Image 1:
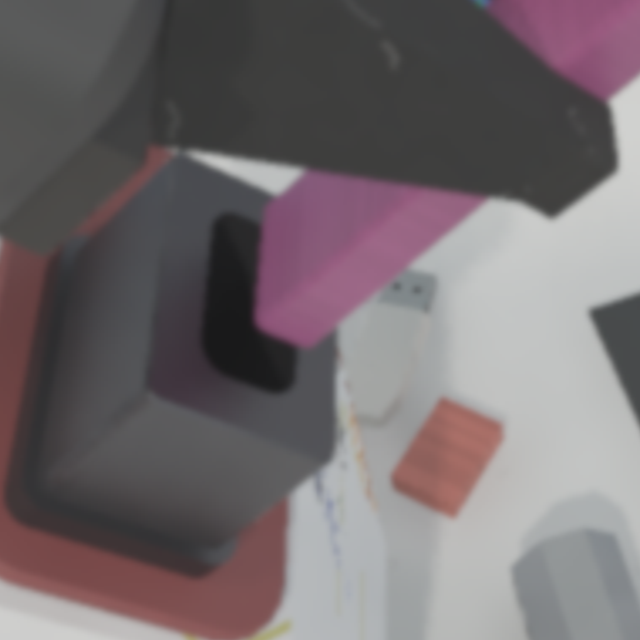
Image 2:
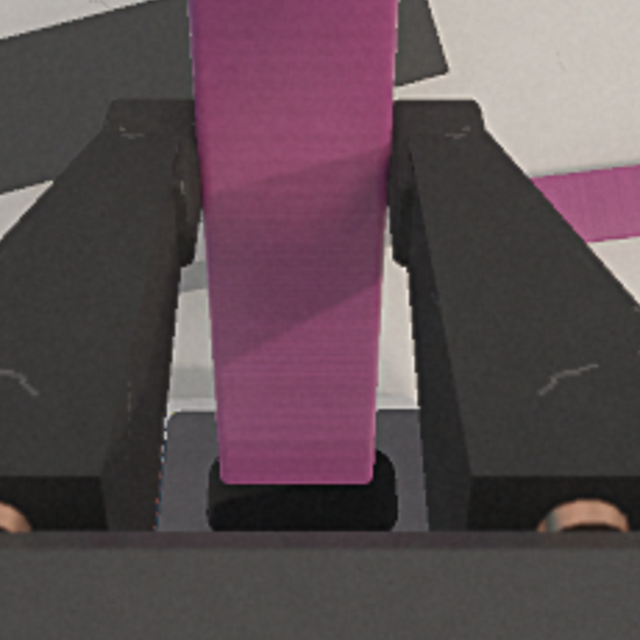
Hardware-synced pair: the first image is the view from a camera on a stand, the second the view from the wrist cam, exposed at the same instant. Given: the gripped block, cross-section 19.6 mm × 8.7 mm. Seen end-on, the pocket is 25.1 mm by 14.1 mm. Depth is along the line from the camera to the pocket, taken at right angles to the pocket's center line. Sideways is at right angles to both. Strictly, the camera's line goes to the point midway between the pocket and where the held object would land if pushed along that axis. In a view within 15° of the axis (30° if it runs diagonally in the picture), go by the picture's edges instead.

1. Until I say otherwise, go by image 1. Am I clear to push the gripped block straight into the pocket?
Yes. It's lined up and straight, so guide it straight in.
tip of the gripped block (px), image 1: (288, 274)
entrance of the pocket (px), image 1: (253, 300)
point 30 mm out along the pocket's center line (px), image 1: (397, 174)
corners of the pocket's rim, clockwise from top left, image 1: (213, 202), (302, 242), (295, 404), (197, 366)
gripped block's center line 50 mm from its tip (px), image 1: (548, 48)
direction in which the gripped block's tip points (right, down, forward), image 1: [-0.65, 0.59, 0.47]
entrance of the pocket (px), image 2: (302, 491)
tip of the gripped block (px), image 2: (296, 456)
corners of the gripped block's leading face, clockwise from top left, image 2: (223, 428), (370, 428), (373, 485), (219, 485)
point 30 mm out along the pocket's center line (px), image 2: (302, 336)
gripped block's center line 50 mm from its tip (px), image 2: (294, 158)
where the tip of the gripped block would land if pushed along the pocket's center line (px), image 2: (296, 484)
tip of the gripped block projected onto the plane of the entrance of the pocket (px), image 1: (260, 298)
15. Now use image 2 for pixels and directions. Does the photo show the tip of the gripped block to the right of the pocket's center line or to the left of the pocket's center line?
left
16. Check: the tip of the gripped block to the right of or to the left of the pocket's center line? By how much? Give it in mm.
left, 1 mm
